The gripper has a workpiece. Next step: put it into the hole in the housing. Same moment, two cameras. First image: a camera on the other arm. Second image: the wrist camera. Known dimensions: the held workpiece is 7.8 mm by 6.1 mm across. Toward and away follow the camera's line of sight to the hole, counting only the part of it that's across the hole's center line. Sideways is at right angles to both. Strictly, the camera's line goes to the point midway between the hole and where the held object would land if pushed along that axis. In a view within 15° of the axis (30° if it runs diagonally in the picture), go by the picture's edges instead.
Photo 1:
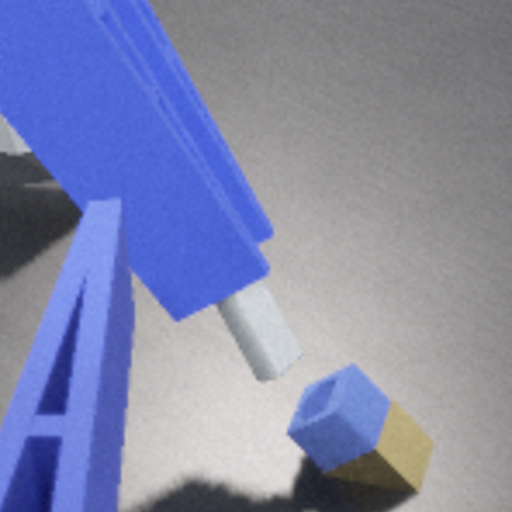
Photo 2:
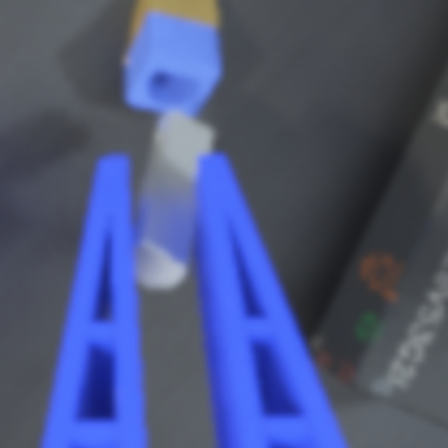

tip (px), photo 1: [281, 368]
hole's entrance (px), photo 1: [320, 398]
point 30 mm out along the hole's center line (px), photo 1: [181, 258]
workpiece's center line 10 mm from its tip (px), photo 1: [248, 309]
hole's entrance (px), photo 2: [173, 86]
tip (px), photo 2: [185, 129]
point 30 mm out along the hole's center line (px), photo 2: [184, 253]
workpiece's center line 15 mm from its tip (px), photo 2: [171, 194]
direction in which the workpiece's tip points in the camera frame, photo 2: [0.18, -0.63, 0.76]
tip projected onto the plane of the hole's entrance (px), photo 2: [182, 88]
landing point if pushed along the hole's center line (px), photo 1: [317, 405]
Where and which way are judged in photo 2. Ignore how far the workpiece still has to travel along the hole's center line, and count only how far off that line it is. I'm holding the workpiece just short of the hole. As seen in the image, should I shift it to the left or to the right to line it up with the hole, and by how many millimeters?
To the left, 1.3 mm
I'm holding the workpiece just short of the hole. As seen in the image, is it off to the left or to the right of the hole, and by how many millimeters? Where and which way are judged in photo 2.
To the right, 1.3 mm
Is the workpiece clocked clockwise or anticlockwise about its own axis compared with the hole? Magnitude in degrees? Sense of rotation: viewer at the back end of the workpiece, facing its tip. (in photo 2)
10° clockwise
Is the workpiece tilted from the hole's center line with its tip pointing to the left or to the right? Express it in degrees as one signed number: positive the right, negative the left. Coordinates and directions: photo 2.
10
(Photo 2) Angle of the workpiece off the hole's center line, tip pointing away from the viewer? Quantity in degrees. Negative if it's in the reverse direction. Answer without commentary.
13
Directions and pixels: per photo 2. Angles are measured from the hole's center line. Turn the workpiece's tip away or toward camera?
toward
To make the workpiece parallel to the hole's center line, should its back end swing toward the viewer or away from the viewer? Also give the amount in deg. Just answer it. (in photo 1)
6° toward
